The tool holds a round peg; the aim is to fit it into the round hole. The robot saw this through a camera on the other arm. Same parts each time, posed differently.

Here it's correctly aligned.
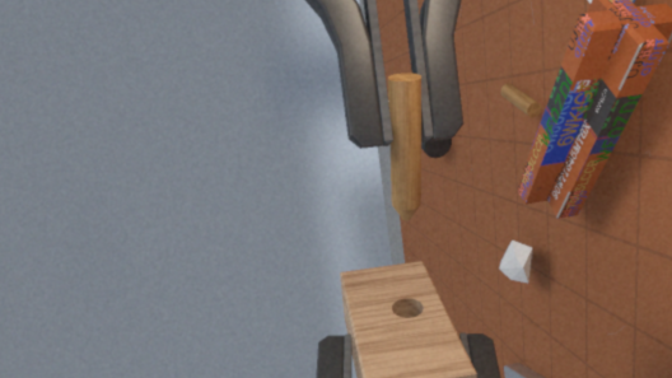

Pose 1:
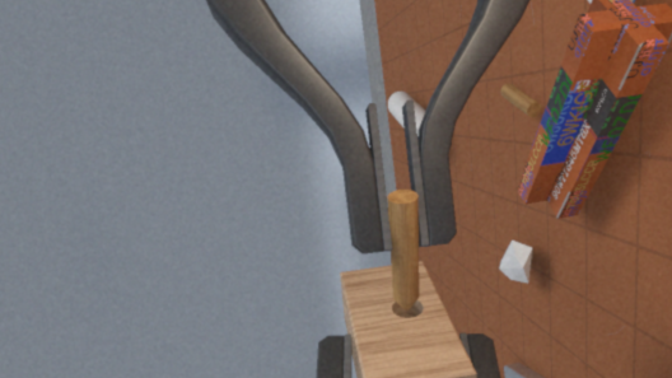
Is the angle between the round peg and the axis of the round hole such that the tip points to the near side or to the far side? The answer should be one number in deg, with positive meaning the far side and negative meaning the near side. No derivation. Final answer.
+2

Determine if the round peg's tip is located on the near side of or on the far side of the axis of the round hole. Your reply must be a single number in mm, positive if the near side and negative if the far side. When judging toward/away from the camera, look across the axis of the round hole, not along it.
+2.2
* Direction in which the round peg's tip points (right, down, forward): [0.06, 0.81, 0.58]

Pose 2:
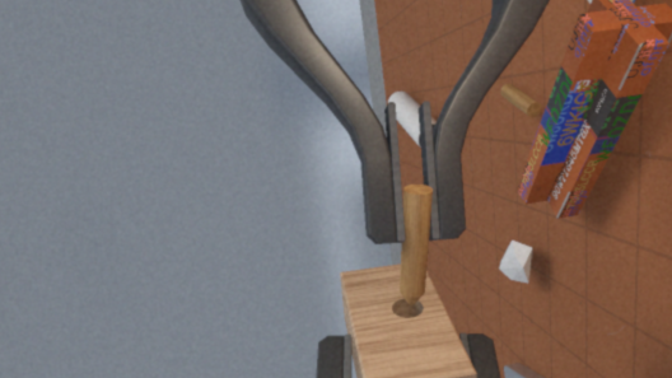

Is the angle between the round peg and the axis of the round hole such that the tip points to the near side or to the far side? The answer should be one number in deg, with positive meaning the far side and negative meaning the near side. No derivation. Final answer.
-4

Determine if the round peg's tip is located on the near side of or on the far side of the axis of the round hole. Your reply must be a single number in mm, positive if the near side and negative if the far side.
-1.5
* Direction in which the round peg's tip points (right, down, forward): [-0.01, 0.87, 0.50]

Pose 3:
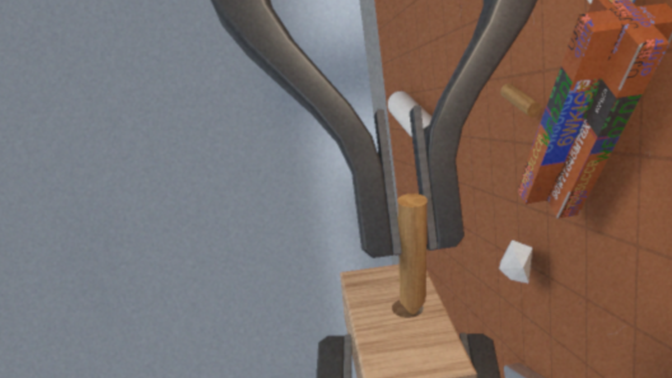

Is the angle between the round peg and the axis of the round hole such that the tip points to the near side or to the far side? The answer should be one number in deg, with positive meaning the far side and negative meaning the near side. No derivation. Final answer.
0

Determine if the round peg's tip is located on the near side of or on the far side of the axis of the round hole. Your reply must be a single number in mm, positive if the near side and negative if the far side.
+1.7
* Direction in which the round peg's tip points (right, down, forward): [0.05, 0.83, 0.56]

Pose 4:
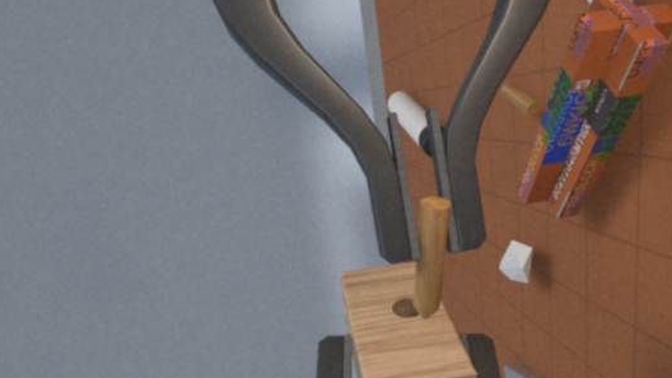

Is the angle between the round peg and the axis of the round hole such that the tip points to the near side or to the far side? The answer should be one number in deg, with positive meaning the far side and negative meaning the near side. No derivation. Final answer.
-1

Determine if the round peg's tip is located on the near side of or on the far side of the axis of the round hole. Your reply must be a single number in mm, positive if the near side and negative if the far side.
+3.6
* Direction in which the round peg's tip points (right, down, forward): [-0.01, 0.84, 0.54]

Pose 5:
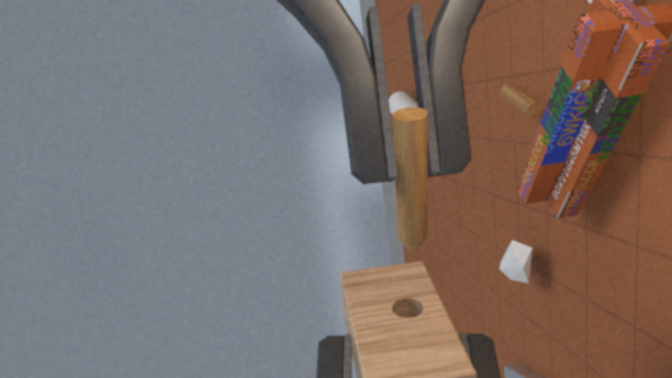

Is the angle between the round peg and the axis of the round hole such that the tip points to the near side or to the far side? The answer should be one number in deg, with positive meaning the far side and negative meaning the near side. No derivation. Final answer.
+4

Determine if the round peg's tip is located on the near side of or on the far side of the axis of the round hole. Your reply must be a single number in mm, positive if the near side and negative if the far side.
+5.8
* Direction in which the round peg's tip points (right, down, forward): [0.06, 0.79, 0.61]

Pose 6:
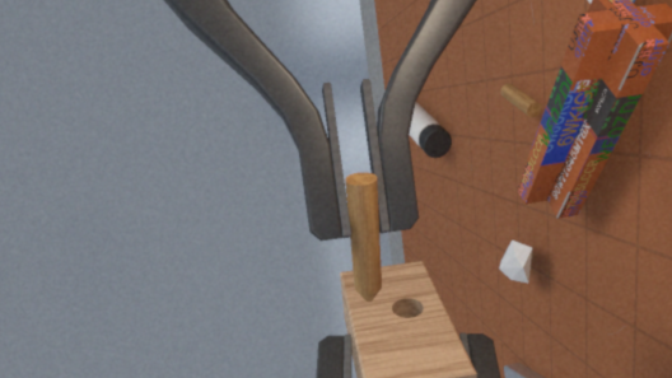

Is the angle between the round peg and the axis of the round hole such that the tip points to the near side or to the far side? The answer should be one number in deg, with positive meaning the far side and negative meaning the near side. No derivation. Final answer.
0

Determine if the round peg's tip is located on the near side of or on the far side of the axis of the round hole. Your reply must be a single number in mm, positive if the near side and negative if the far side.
+5.4
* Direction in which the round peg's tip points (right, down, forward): [0.05, 0.83, 0.56]

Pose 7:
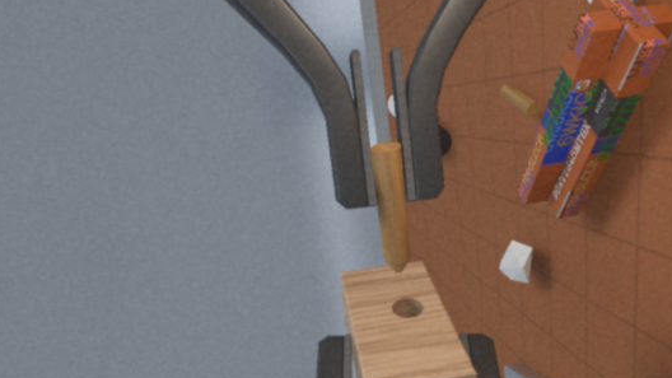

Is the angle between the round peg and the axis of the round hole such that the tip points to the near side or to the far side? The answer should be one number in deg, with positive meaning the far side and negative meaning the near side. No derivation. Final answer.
-2

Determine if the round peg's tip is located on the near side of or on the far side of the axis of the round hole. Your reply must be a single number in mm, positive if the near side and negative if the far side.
+0.4
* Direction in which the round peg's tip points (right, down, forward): [0.12, 0.85, 0.52]
